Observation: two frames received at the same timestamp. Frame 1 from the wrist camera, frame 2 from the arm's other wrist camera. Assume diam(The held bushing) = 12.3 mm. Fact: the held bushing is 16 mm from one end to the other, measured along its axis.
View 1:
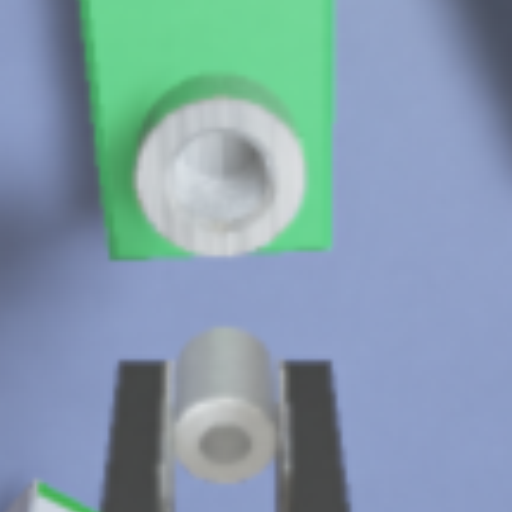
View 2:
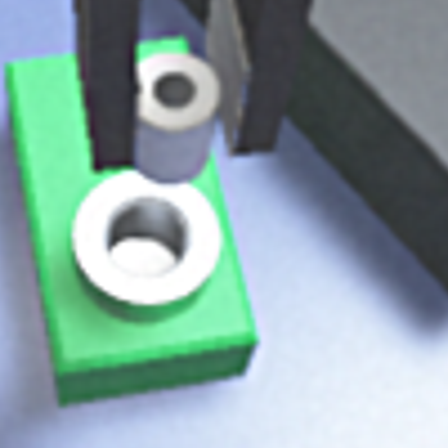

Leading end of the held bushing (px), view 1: [224, 369]
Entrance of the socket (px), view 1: [220, 181]
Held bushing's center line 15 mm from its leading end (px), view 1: [224, 439]
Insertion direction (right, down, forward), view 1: [-0.03, -0.61, 0.79]
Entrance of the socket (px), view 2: [147, 235]
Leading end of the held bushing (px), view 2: [167, 151]
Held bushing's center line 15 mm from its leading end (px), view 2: [173, 94]
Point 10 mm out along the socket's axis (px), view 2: [150, 209]
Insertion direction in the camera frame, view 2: [-0.02, 0.42, 0.91]
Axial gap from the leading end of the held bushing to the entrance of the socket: 41 mm
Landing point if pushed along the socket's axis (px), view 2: [149, 269]
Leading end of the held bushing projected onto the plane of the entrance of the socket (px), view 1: [217, 222]
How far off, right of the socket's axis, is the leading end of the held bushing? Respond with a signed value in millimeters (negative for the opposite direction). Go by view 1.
-1
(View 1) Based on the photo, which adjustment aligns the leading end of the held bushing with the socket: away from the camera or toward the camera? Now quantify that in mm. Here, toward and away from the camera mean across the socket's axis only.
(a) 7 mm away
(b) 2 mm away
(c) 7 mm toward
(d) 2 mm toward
c
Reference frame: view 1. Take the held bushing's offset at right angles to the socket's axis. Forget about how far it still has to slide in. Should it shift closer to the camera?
Yes
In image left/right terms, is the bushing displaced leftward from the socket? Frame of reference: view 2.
No
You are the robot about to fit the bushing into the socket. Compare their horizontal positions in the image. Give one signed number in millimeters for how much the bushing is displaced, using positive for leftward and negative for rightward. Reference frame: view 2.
-1 mm
